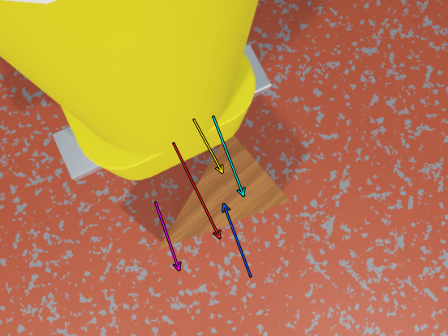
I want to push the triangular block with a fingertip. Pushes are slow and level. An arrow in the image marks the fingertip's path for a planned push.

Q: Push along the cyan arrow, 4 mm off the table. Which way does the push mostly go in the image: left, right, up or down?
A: down

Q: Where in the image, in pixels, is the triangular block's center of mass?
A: (223, 195)

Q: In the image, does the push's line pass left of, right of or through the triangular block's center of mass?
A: Right of it

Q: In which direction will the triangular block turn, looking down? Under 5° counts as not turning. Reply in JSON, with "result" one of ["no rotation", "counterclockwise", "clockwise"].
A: {"result": "clockwise"}
